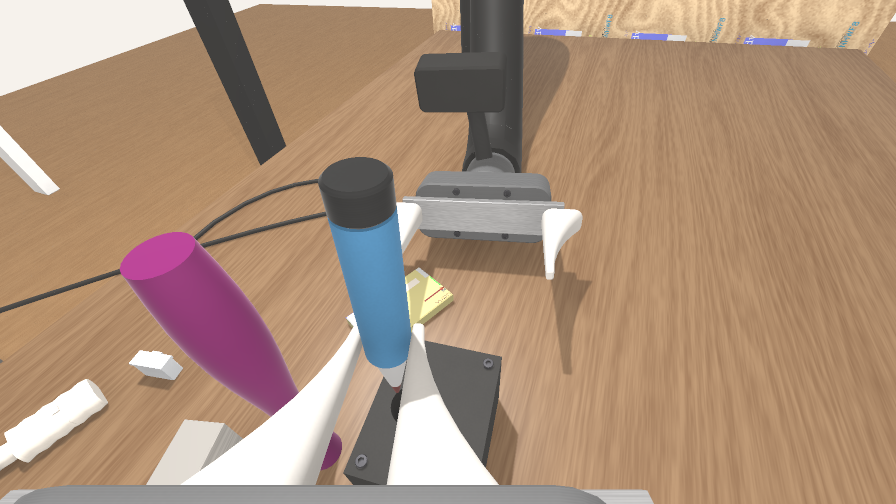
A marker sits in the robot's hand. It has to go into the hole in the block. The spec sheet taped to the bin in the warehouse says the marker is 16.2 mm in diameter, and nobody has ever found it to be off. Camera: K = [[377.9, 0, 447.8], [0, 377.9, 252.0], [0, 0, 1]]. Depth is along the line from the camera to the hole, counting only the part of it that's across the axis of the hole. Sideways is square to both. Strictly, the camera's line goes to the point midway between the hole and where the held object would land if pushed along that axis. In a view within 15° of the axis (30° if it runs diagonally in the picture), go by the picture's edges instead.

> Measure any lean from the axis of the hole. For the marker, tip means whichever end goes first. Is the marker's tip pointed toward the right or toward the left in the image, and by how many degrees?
Toward the left, 4°

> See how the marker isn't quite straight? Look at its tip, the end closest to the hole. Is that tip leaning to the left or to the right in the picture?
Left

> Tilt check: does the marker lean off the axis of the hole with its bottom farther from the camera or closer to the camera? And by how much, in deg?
0 degrees

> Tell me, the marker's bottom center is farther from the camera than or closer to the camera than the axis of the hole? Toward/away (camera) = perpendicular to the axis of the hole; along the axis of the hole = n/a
closer

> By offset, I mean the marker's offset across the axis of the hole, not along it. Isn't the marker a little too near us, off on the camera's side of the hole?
Yes

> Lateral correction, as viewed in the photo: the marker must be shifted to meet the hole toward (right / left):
Right

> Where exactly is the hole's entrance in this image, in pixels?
[411, 405]

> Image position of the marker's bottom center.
[397, 391]

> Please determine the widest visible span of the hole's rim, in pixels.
43 px

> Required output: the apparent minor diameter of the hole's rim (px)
39 px

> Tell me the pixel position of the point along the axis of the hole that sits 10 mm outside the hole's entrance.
[408, 395]

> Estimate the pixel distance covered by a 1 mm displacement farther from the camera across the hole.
2.2

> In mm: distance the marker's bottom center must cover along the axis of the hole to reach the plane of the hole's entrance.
18.3 mm

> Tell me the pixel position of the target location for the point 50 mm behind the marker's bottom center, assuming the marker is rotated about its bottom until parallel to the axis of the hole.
[372, 316]

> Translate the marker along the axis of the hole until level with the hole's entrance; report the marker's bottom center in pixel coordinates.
[403, 410]
